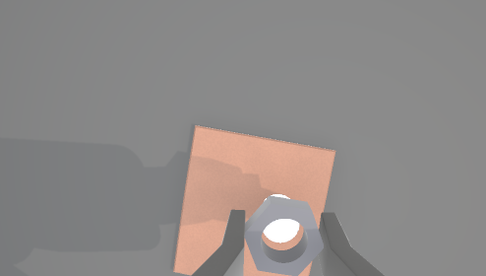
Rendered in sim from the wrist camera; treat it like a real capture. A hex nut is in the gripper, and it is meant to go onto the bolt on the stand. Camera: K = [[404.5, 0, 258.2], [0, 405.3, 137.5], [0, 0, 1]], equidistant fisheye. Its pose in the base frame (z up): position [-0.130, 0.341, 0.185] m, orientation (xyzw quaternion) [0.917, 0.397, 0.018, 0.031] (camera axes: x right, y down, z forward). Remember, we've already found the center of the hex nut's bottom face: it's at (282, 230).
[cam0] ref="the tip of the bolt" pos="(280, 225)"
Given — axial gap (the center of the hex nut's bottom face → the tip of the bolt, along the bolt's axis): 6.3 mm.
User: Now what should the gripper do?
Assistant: It's lined up and straight, so guide it straight on.
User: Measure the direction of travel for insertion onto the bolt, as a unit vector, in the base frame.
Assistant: [0.00, 0.00, -1.00]
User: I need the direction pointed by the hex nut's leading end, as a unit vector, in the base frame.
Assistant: [0.00, 0.00, -1.00]
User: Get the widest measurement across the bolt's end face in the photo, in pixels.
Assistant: 36
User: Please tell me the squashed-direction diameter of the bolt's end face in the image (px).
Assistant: 34
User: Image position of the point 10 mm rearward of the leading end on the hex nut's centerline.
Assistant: (283, 238)
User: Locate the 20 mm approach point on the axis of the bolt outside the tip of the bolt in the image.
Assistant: (284, 241)
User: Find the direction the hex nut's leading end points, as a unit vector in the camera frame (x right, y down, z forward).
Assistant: [-0.01, -0.07, 1.00]
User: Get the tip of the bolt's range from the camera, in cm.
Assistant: 16.4 cm
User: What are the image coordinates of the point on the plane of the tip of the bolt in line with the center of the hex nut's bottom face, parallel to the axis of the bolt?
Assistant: (281, 225)
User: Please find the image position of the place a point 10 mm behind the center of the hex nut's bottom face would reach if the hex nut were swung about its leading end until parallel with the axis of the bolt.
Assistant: (283, 238)
